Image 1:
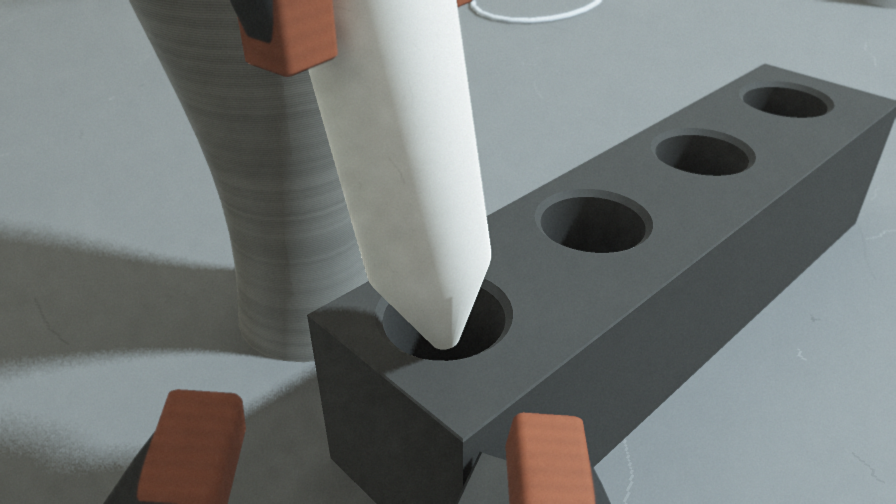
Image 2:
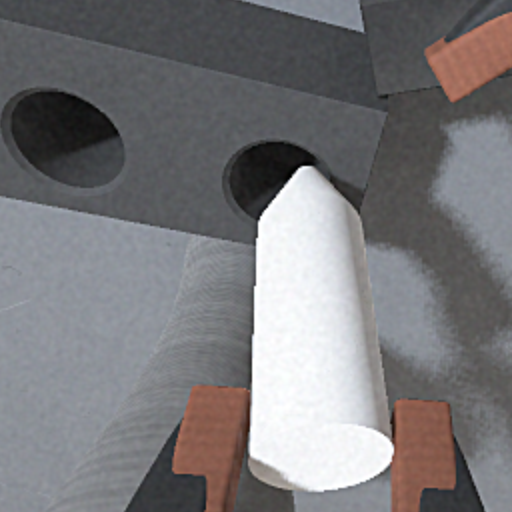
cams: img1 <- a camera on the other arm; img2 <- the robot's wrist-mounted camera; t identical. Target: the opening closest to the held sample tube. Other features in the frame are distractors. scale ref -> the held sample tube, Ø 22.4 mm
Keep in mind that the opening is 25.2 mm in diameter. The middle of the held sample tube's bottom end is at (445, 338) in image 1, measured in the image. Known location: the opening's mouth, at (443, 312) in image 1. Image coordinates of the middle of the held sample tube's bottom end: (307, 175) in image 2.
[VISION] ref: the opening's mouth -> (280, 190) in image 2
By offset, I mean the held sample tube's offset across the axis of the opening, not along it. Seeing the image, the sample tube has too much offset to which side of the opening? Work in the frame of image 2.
The right

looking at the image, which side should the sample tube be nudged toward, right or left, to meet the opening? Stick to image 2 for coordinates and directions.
left

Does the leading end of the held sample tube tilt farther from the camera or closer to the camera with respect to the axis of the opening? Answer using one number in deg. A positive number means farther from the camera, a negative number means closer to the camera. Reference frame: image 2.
-3

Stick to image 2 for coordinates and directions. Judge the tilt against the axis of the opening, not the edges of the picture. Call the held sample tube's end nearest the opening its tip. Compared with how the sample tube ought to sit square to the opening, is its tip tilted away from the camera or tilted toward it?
Toward it

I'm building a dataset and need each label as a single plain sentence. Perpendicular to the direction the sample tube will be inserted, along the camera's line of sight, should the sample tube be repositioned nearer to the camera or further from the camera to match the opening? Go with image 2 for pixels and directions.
It should be repositioned further from the camera.
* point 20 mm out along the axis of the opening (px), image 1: (442, 231)
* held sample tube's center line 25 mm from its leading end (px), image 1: (423, 237)
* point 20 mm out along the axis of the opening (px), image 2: (268, 241)
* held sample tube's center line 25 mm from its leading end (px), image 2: (311, 247)
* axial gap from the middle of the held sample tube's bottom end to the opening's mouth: 1 mm
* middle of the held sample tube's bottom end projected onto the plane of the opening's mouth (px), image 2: (308, 174)
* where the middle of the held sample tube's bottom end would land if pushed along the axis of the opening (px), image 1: (445, 341)
